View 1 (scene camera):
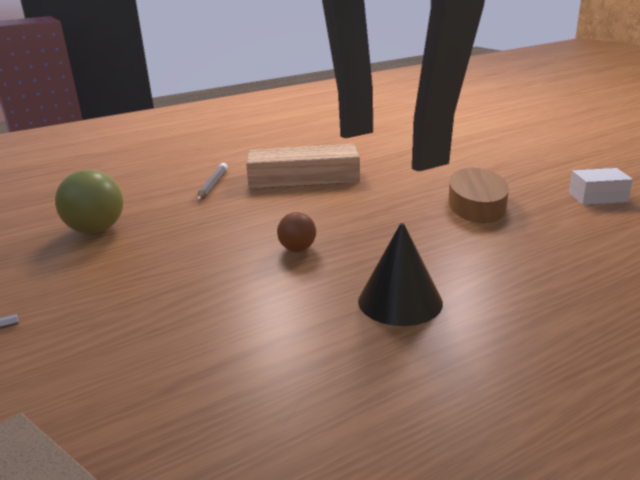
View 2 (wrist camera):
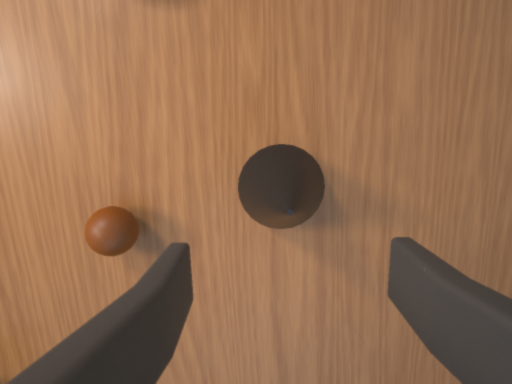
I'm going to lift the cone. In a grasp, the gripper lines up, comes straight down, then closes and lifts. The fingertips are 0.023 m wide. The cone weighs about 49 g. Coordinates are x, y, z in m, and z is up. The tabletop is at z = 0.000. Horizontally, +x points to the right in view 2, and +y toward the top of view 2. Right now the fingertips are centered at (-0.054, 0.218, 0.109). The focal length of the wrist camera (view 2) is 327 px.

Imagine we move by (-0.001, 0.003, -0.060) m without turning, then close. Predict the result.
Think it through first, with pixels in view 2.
Open fingertips: (211, 215) and (341, 212)
Their height above the table: 0.049 m
Way in: clear.
The fingers overlap it by 0.010 m from their tips.
Width at the pads: 0.012 m
Once gripped, the pads press on it about 25° from head-on.
Weight: about 49 g
Center of mass: (283, 192), 0.000 m horizontally from the middle of where it's gripped
The pads can hold that.
Answer: It's held firmly, and lifts cleanly.

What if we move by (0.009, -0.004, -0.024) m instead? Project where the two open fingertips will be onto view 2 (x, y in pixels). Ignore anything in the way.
(223, 257) and (386, 253)

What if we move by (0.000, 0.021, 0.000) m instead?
(188, 213) and (394, 208)

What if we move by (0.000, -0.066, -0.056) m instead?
(216, 335) and (338, 332)
